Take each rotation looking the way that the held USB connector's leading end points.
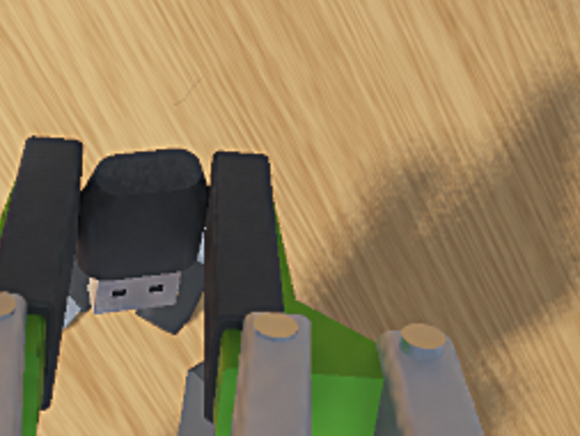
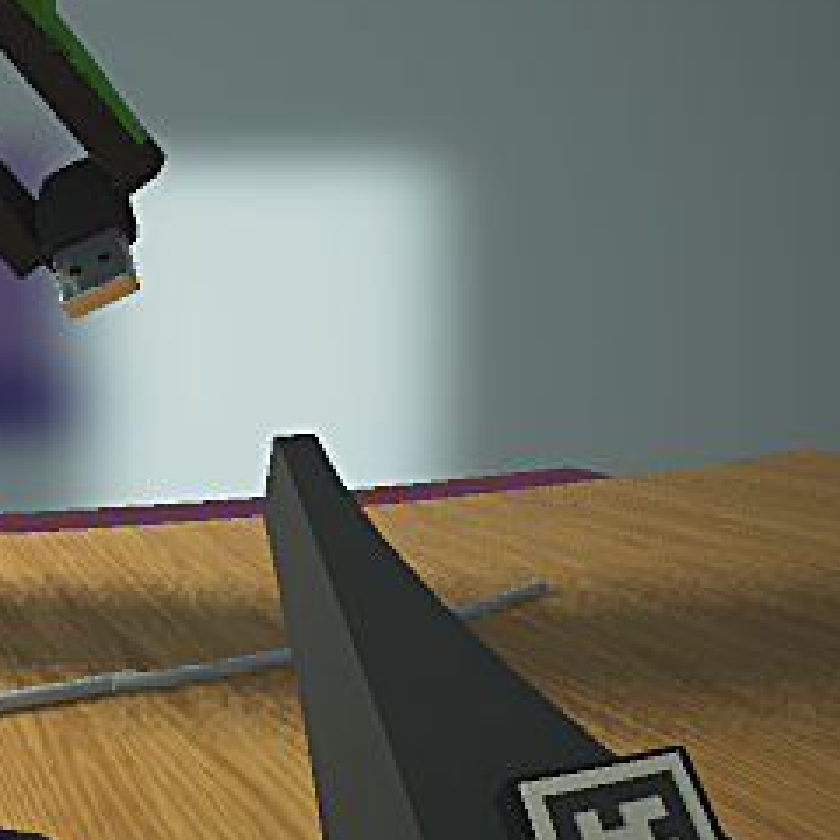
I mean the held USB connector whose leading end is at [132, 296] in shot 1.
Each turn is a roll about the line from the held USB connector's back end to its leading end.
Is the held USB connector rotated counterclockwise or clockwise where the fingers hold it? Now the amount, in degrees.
counterclockwise, 14°

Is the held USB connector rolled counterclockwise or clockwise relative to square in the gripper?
counterclockwise

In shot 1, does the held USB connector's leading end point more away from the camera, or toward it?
away
